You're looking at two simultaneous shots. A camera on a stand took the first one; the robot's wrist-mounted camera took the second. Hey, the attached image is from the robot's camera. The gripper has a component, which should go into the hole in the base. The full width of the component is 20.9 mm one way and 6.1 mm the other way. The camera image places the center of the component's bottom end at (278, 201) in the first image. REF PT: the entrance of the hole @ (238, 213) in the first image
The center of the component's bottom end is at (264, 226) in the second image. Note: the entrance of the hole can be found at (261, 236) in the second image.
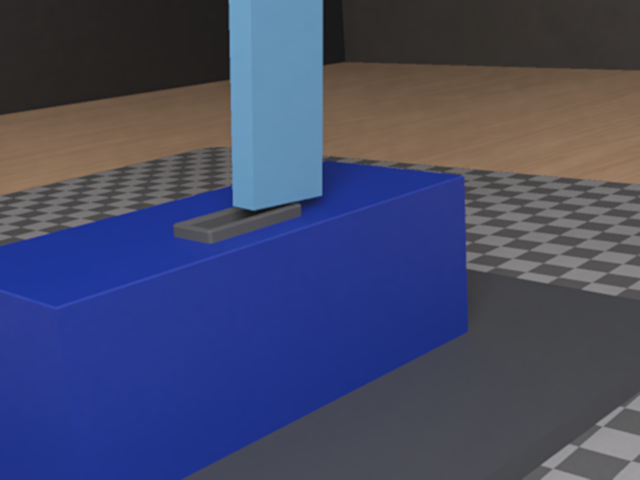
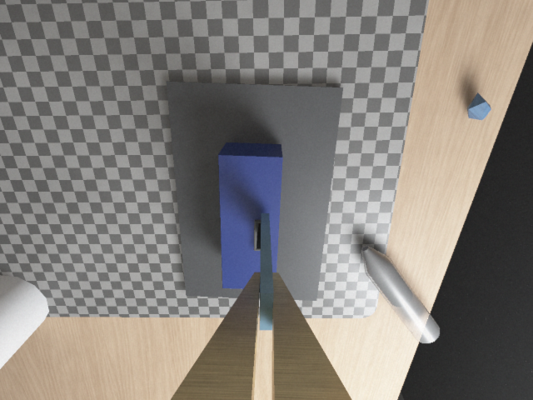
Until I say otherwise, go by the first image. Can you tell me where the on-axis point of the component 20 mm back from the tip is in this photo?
(278, 107)
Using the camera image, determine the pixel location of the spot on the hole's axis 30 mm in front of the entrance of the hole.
(226, 67)
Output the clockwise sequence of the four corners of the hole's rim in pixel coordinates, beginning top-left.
(185, 223), (264, 200), (289, 204), (210, 227)
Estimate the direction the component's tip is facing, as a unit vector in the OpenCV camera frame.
[0.00, 0.97, 0.23]
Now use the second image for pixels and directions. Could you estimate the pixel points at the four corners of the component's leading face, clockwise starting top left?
(261, 213), (269, 213), (268, 238), (260, 238)
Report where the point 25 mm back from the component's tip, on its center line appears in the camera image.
(265, 241)
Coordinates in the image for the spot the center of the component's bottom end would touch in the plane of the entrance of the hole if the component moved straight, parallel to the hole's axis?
(264, 225)
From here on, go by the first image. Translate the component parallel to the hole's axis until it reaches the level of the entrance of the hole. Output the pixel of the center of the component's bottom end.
(279, 205)
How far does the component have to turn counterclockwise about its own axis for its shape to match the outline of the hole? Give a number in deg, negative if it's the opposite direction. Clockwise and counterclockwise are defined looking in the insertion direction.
-0.5
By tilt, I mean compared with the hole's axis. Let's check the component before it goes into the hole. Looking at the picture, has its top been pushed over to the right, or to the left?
Right
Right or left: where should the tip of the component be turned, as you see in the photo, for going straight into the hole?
right
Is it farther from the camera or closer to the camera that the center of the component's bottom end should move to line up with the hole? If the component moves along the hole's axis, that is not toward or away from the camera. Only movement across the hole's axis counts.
closer
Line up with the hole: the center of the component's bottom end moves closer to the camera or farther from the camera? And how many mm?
5 mm closer
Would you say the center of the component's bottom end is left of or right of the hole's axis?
right
